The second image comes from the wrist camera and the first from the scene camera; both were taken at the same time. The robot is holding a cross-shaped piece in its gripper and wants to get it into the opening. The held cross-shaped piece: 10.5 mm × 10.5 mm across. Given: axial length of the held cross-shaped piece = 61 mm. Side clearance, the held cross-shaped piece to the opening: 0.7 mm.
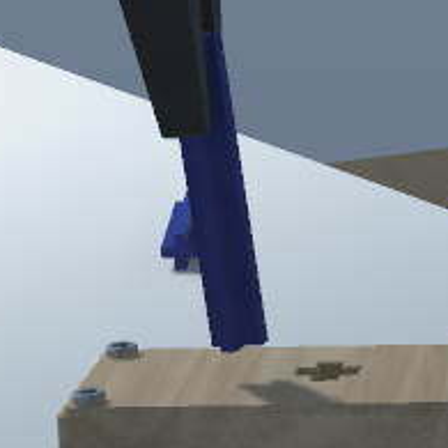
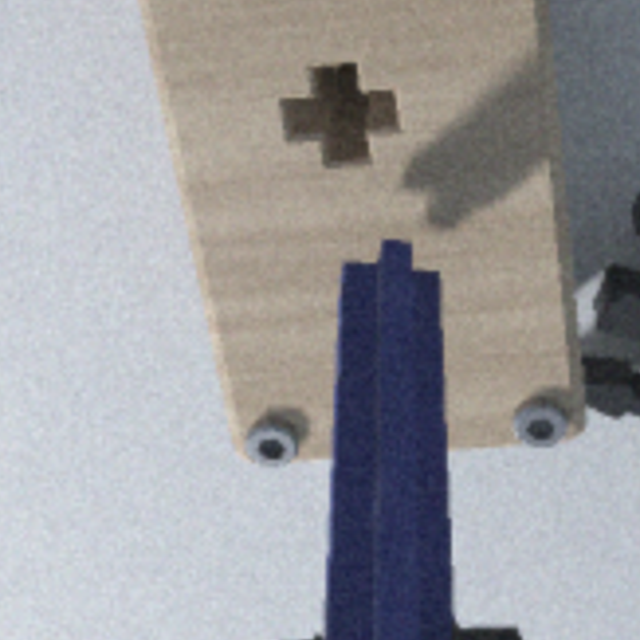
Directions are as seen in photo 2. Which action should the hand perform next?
Swing the cross-shaped piece's tail end 2.4° to the left and 5.6° toward the viewer, pivoting on its tip. Roll it 16.3° anticlockwise, as seen from its tail end. Shift the cross-shaped piece 6.7 mm to the left and 15.3 mm toward the viewer. Then push it straight in.
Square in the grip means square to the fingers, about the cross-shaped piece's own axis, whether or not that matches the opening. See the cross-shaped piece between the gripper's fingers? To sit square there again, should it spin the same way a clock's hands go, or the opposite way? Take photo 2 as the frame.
It should spin the opposite way to a clock's hands, by 16.3°.
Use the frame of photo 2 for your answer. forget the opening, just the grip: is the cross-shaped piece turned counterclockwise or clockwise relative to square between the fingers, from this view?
clockwise
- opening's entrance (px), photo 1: (328,371)
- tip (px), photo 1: (240,343)
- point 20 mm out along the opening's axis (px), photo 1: (324,271)
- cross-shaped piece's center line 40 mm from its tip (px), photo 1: (208,142)
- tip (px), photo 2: (389,277)
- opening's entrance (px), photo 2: (341,115)
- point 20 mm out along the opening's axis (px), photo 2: (328,223)
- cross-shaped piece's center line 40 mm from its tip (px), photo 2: (388,607)
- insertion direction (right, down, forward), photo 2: [0.03, -0.40, 0.92]
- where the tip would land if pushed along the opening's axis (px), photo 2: (391,240)
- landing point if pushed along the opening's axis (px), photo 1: (241,377)
